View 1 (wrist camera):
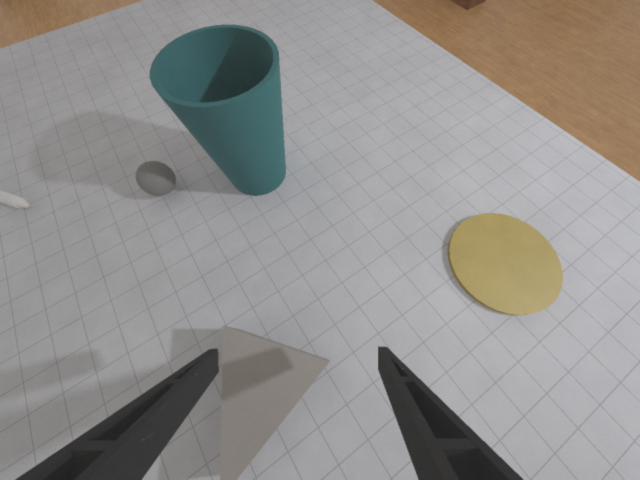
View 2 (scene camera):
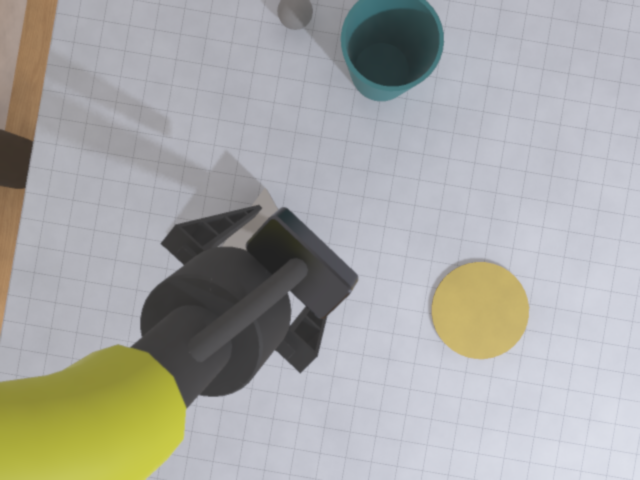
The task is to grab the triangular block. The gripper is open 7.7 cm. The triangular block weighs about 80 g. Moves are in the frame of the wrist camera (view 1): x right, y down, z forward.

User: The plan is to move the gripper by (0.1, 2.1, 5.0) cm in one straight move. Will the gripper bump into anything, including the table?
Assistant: Yes

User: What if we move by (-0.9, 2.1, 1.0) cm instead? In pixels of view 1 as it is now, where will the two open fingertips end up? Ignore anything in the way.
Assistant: (208, 391) and (355, 390)

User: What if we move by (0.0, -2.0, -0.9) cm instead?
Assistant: (209, 325) and (383, 322)

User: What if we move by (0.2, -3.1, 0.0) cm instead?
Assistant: (223, 296) and (383, 294)

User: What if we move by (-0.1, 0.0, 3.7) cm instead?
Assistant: (240, 332) and (362, 330)

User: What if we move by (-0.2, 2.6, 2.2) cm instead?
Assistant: (230, 387) and (365, 386)

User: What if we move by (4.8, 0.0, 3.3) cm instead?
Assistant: (318, 334) and (444, 332)

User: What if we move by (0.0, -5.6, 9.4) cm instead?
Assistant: (262, 242) and (352, 240)
